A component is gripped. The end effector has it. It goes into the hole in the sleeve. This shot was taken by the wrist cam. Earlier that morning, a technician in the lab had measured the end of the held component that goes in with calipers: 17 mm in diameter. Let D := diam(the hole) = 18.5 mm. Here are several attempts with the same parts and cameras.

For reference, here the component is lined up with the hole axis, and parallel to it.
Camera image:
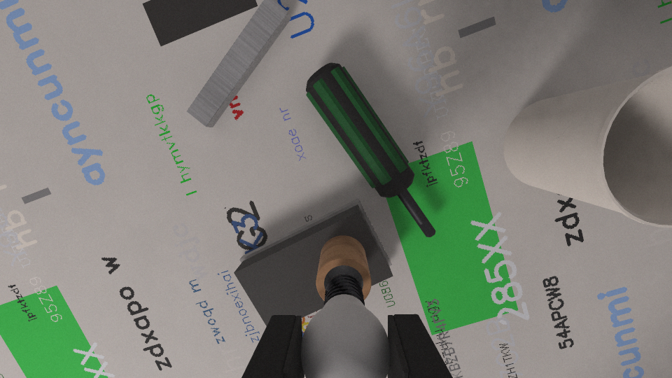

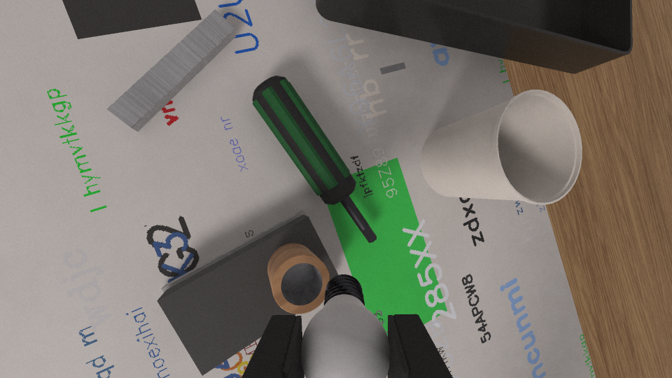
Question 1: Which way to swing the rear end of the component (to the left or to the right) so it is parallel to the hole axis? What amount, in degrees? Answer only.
right, 18°
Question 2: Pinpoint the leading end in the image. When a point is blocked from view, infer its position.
(343, 290)
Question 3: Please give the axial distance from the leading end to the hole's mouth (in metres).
0.0030 m
